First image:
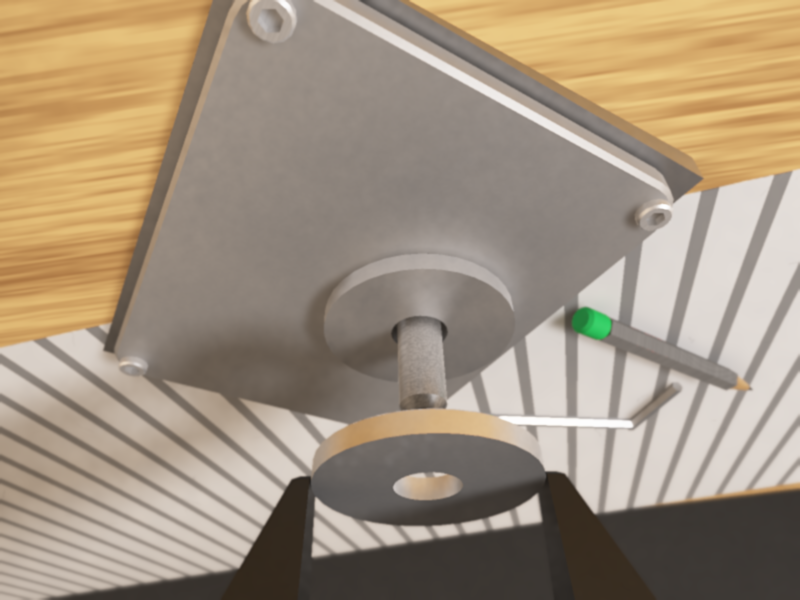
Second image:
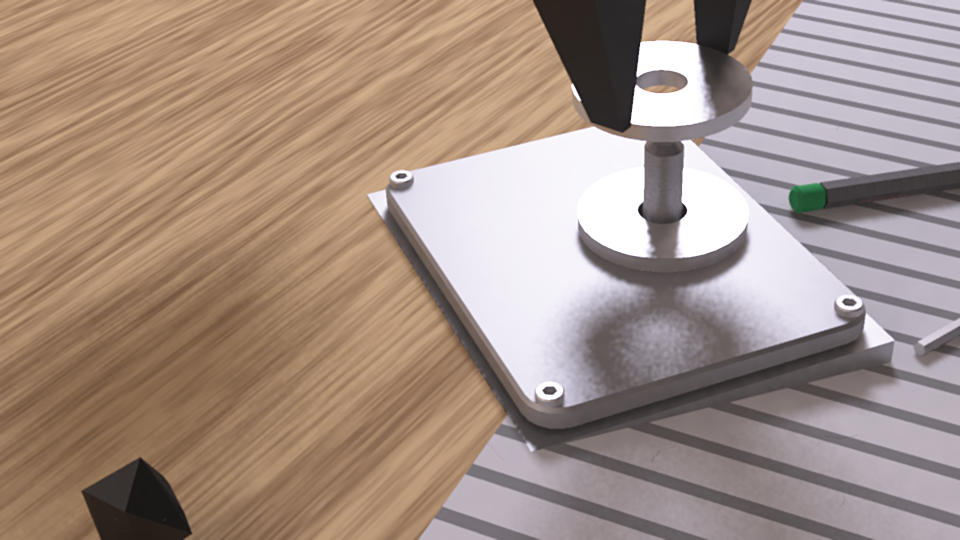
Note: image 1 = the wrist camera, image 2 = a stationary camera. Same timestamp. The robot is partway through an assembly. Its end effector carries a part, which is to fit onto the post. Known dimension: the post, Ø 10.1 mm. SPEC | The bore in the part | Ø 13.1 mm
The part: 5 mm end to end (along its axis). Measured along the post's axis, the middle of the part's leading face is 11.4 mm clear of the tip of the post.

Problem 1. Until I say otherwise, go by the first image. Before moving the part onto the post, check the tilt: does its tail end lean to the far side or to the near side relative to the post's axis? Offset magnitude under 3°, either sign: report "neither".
neither
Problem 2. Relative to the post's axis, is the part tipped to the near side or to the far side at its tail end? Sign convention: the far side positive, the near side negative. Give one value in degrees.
0
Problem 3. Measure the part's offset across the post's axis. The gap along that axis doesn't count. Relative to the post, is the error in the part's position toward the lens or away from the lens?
Toward the lens
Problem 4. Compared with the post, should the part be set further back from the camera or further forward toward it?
Further back
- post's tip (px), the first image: (423, 414)
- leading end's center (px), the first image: (426, 464)
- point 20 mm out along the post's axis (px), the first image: (428, 511)
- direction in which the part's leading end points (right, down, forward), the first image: [-0.02, -0.77, 0.64]
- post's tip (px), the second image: (664, 139)
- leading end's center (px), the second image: (661, 98)
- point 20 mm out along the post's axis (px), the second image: (666, 67)
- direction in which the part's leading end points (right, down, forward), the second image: [0.05, 0.82, 0.57]
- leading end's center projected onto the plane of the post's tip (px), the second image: (660, 138)
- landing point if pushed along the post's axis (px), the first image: (424, 411)
